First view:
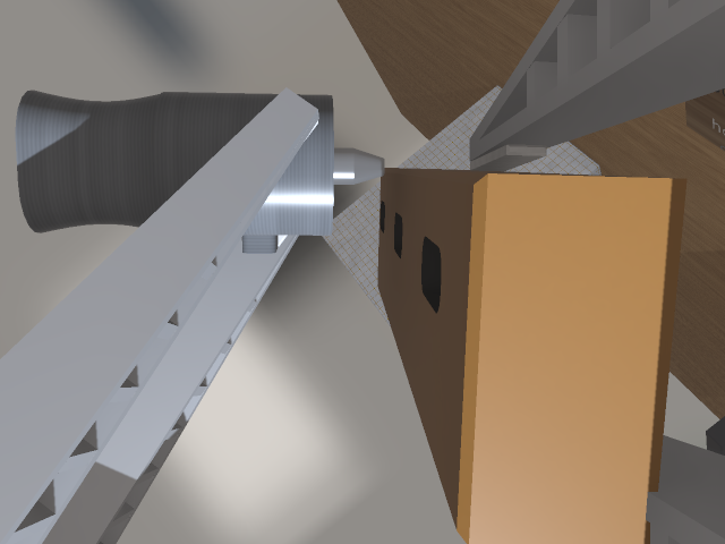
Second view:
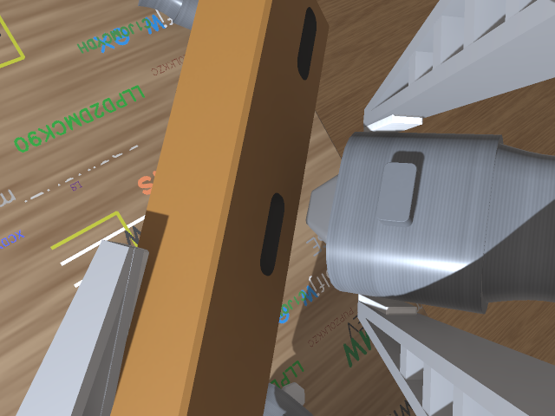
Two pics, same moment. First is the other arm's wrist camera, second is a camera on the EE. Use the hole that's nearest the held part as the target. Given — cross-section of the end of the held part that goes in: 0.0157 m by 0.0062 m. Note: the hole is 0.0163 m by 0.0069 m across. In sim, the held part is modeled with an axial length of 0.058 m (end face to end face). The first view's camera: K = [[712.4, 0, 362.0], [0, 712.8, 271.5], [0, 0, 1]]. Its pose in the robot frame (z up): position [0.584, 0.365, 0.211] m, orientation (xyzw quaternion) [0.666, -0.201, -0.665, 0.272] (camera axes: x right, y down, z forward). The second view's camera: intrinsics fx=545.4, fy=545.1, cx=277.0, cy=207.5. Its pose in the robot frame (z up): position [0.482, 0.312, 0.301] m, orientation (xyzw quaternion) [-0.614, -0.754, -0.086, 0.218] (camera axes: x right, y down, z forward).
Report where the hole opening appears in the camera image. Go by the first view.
(398, 234)

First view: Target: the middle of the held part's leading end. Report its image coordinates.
(382, 166)

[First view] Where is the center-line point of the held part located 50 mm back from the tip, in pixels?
(95, 163)

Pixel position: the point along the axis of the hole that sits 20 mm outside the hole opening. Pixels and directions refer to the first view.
(279, 231)

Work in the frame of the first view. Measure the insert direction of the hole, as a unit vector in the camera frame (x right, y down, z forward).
[1.00, 0.02, 0.04]

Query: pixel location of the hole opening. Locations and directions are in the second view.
(272, 234)

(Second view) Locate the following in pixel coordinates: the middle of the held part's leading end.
(311, 207)

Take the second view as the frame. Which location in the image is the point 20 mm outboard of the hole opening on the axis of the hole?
(373, 241)

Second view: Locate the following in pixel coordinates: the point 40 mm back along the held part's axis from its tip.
(512, 226)

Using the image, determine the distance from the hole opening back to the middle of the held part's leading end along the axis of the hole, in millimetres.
2.4 mm

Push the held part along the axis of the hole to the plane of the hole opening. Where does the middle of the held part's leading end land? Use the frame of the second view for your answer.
(300, 207)

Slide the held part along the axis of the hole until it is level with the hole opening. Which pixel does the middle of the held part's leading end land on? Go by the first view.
(395, 167)

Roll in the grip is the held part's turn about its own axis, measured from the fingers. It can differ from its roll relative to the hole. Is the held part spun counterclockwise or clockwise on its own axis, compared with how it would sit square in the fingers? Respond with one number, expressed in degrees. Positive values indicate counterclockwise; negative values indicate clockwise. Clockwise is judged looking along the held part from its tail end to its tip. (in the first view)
-17

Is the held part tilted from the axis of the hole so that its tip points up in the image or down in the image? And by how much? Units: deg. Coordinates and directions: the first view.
up, 1°

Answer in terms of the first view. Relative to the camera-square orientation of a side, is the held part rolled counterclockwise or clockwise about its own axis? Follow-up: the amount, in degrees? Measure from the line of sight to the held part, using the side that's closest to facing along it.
0°

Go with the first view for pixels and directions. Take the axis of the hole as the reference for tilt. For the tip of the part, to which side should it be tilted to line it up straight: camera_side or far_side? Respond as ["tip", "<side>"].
["tip", "camera_side"]

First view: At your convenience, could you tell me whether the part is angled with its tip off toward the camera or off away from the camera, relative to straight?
Away

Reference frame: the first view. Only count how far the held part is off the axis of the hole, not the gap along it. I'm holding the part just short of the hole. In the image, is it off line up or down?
up

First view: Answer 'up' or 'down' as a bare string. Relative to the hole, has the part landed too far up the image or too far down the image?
up

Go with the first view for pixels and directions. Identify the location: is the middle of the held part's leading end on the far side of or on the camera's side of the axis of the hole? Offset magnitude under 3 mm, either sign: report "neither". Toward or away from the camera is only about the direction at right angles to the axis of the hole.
far side

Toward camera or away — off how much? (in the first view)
8.7 mm away from the camera.

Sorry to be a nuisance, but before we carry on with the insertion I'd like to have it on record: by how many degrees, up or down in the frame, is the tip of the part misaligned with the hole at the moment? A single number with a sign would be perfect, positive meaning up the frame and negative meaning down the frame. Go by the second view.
+2°

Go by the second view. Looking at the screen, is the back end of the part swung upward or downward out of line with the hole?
downward
